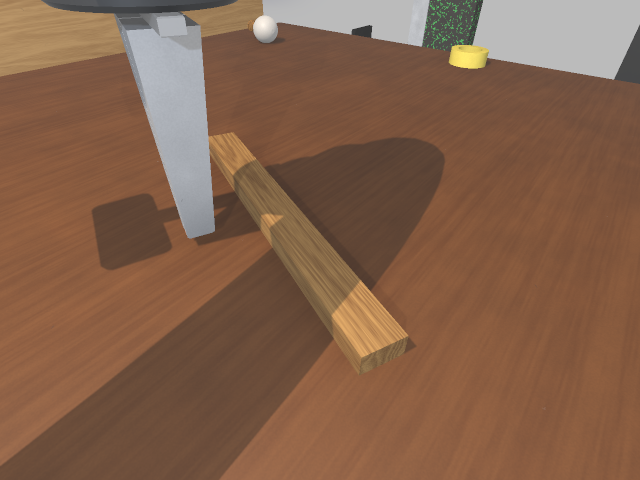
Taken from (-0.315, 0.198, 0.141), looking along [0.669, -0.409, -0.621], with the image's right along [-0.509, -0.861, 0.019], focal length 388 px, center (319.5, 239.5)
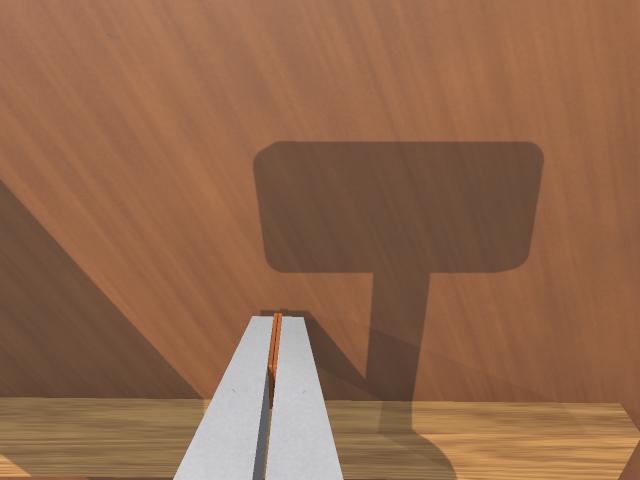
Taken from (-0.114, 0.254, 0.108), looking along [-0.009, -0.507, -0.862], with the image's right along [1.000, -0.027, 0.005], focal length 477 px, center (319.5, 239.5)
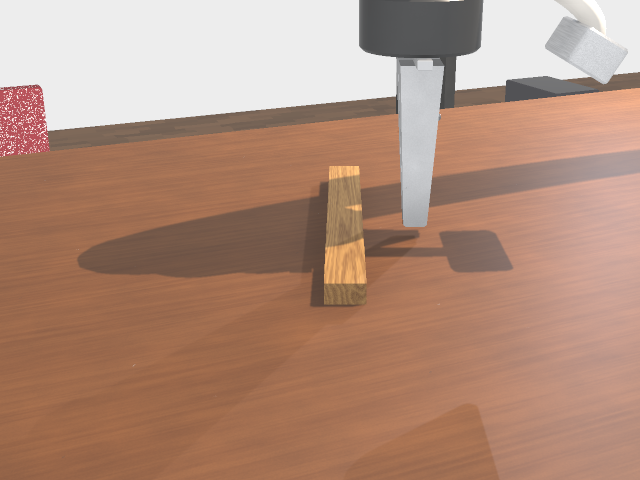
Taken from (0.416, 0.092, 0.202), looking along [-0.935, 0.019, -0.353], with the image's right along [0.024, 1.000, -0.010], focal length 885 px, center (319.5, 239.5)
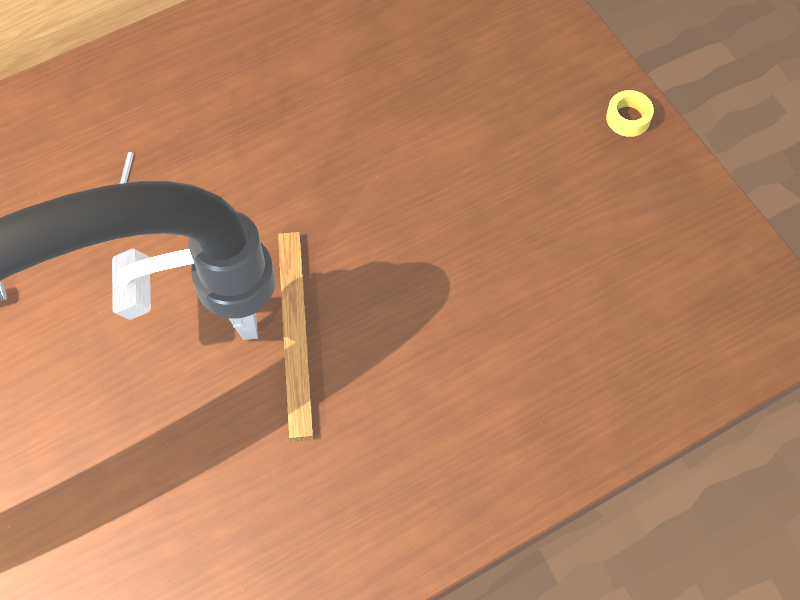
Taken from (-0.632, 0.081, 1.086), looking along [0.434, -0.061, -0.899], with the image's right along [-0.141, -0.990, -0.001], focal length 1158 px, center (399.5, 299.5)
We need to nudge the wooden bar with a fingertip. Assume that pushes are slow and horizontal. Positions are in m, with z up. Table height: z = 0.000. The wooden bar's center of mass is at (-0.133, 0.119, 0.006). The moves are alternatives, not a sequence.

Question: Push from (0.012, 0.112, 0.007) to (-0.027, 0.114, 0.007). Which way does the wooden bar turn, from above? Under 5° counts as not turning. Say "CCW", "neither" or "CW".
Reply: neither

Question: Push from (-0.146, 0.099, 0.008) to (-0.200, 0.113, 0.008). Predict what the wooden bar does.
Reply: It slides along with almost no turn.

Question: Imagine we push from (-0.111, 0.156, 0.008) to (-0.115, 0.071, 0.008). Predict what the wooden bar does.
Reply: It slides, and turns clockwise by about 30° (seen from above).

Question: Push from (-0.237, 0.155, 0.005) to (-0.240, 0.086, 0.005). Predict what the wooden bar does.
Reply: It slides, and turns counterclockwise by about 20° (seen from above).
